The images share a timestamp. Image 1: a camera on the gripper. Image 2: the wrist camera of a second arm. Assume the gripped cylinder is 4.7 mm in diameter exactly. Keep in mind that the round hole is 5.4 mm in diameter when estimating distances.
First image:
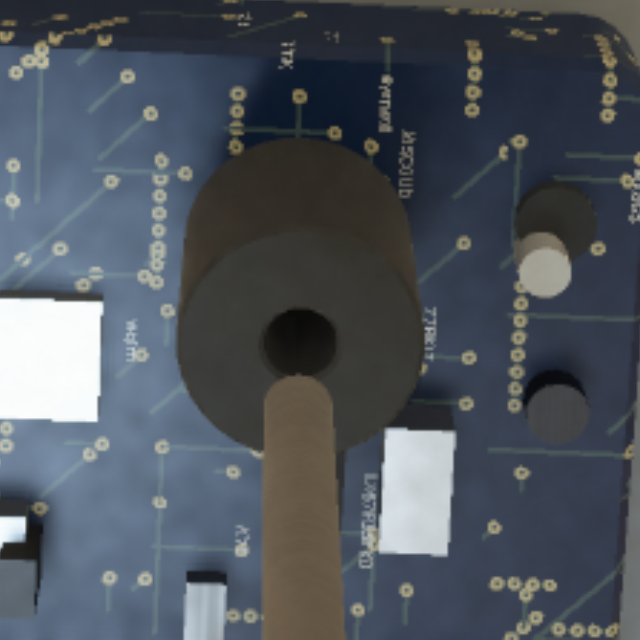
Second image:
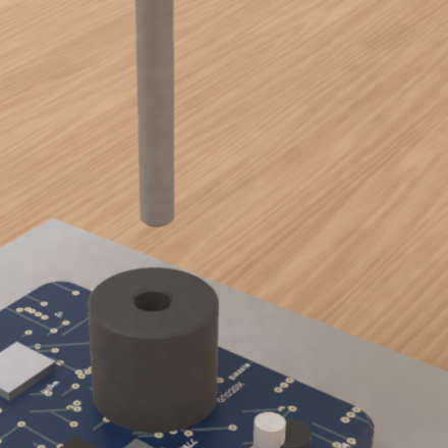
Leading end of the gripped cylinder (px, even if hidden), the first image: (297, 403)
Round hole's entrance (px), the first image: (300, 345)
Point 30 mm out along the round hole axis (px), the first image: (307, 585)
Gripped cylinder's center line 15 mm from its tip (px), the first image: (301, 527)
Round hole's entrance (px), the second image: (152, 299)
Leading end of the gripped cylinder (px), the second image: (157, 220)
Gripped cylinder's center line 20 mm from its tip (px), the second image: (155, 82)
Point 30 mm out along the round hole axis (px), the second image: (149, 101)
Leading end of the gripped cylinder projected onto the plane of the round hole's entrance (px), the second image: (158, 293)
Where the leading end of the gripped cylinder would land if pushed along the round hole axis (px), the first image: (295, 321)
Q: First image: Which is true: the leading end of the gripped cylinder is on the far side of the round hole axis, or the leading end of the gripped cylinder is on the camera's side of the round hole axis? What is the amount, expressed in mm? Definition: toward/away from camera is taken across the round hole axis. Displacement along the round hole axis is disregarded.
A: 2 mm to the camera's side
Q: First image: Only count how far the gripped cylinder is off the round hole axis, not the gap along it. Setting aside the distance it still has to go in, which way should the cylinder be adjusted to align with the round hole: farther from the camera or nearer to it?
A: Farther
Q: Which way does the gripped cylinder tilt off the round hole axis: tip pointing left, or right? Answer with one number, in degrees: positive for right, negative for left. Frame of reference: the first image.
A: 0
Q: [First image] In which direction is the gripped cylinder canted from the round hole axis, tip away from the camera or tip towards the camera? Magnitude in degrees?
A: 0°
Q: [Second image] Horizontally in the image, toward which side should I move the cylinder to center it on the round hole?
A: The left.
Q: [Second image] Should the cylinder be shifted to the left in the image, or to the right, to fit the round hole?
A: It should be shifted to the left.
